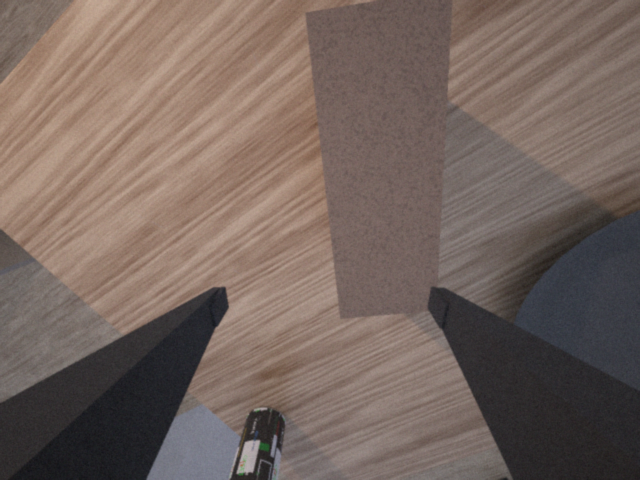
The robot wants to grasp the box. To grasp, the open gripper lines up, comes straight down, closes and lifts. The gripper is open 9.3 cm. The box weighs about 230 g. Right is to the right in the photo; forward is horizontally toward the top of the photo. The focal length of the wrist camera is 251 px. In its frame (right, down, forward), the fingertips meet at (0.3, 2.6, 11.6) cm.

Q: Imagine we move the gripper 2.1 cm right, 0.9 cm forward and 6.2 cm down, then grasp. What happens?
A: It's held firmly, and lifts cleanly.

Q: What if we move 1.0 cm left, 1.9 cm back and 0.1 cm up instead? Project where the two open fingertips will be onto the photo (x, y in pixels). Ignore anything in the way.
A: (212, 330) and (402, 331)

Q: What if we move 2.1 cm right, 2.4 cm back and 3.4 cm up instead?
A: (260, 402) and (512, 405)
